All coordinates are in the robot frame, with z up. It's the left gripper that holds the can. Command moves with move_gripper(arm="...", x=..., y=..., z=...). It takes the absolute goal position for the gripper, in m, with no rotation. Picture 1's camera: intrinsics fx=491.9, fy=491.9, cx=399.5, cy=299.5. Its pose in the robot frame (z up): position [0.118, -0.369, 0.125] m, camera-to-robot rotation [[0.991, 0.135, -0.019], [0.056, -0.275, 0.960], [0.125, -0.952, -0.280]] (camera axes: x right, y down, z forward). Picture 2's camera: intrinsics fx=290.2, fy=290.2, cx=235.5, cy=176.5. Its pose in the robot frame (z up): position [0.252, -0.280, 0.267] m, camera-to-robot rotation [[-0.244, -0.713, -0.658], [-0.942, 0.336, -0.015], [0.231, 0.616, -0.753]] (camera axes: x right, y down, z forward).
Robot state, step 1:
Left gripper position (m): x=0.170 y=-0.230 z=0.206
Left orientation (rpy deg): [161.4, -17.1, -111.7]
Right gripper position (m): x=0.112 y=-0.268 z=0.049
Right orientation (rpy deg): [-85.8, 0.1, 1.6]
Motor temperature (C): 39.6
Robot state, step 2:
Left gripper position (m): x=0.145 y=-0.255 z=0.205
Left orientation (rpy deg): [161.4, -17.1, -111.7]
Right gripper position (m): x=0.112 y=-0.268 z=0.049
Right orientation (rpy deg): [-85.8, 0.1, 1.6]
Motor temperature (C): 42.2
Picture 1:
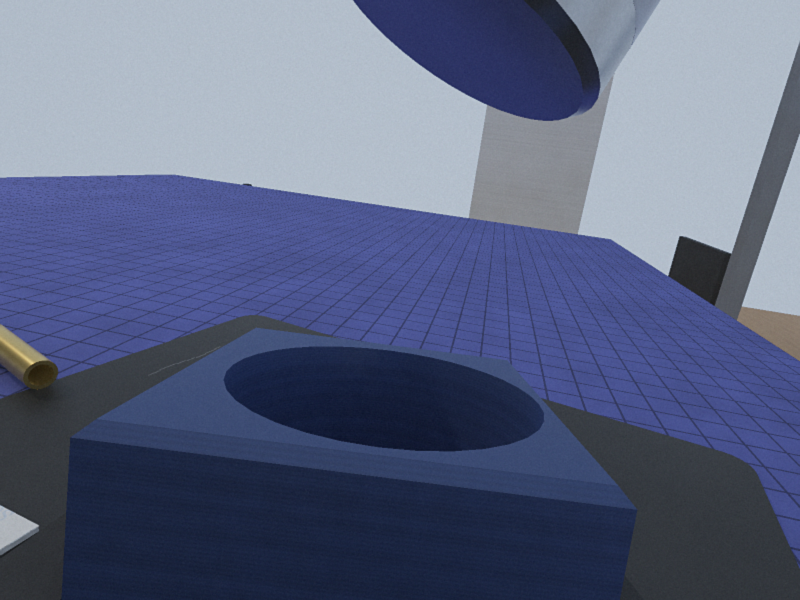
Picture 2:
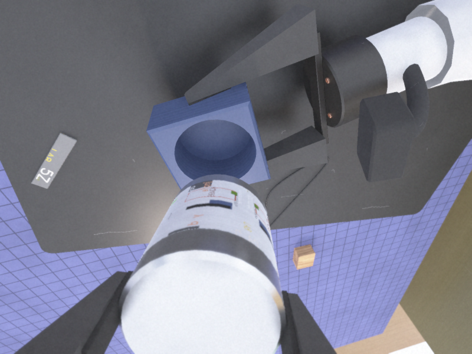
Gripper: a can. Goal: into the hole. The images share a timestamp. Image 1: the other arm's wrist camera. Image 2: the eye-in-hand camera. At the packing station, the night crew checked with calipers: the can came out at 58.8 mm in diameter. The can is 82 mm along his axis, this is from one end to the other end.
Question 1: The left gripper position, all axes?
x=0.145 y=-0.255 z=0.205
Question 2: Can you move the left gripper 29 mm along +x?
move_gripper(arm="left", x=0.174, y=-0.255, z=0.205)
